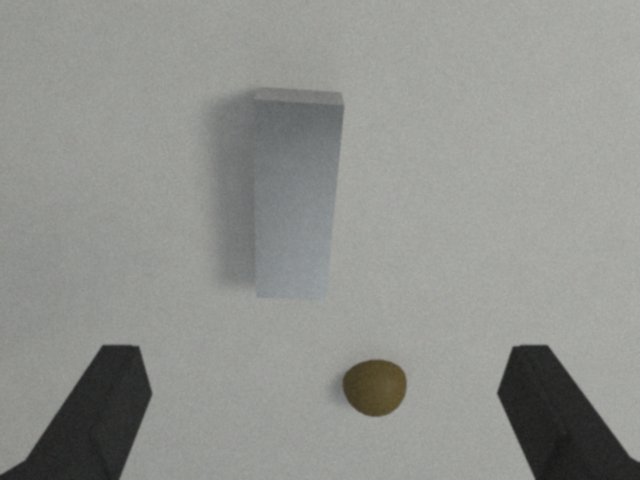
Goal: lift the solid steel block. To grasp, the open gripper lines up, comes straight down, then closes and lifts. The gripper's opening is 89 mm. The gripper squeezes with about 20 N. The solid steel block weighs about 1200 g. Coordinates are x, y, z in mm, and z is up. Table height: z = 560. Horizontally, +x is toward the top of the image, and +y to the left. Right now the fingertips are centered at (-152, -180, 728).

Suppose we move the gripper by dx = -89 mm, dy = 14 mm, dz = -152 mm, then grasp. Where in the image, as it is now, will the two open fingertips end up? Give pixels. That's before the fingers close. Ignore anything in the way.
(230, 285) and (365, 285)

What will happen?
It swings in the fingers, since they grip too far from its center of mass.

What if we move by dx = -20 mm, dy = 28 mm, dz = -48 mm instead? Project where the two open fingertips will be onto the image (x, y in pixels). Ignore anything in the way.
(124, 306) and (367, 306)

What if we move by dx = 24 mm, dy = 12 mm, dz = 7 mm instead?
(54, 315) and (484, 315)

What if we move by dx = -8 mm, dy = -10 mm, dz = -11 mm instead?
(201, 357) and (516, 357)

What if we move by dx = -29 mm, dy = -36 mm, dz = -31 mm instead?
(299, 358) and (554, 358)

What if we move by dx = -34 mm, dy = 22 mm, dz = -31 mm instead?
(133, 370) and (386, 370)
